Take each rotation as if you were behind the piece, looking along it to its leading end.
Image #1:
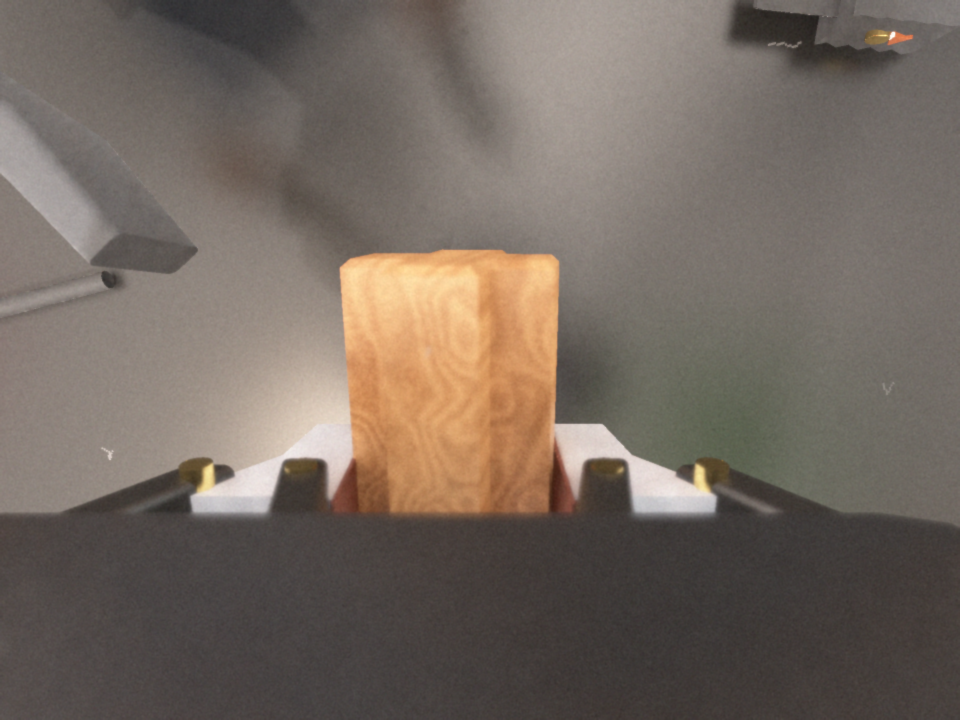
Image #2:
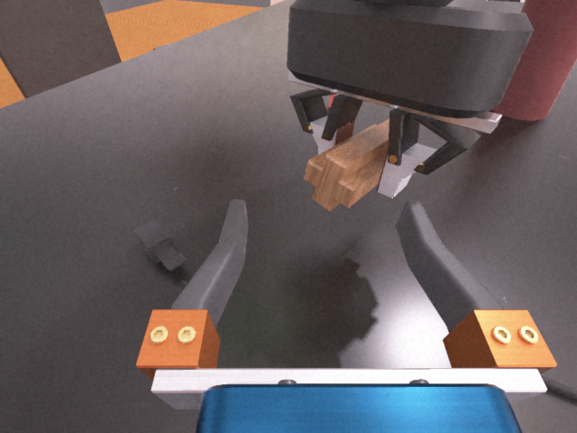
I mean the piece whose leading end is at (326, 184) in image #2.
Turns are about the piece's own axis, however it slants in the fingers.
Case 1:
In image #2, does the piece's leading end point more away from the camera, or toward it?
Toward

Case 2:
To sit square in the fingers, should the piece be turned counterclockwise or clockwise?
Clockwise

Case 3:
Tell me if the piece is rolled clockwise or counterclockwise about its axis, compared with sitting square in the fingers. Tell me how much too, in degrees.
10° counterclockwise
